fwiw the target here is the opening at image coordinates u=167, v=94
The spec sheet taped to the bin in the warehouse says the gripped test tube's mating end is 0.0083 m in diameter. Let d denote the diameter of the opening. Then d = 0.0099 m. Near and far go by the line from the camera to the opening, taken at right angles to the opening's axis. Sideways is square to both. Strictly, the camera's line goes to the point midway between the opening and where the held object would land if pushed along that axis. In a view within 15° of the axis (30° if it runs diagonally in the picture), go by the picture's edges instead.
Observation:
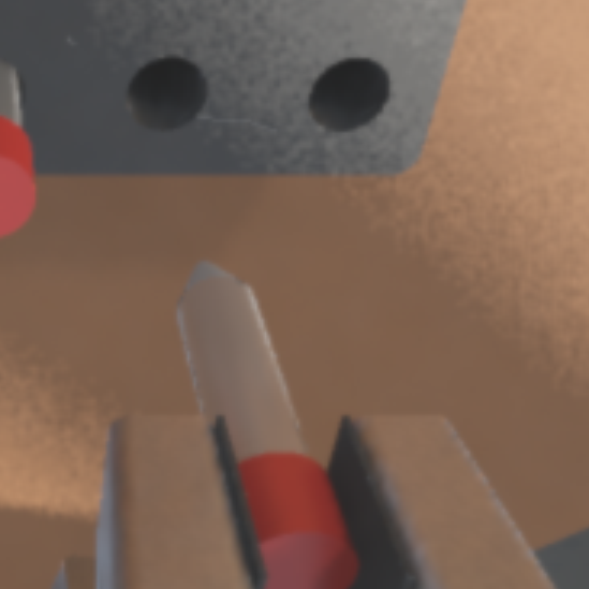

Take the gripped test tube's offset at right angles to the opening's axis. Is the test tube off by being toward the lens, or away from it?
Away from the lens, 10.6 mm.
